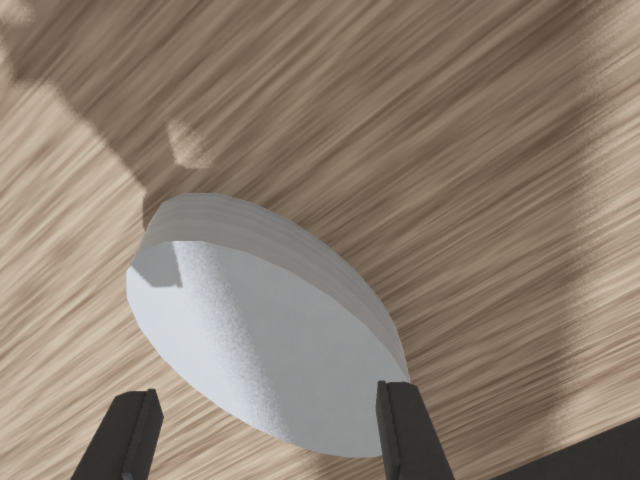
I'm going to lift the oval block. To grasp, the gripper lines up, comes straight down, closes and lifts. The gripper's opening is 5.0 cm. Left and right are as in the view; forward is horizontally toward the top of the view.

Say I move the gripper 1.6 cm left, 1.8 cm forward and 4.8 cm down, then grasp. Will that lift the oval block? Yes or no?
No

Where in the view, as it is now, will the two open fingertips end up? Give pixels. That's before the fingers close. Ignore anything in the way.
[131, 226] and [303, 222]

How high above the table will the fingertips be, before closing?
1.3 cm
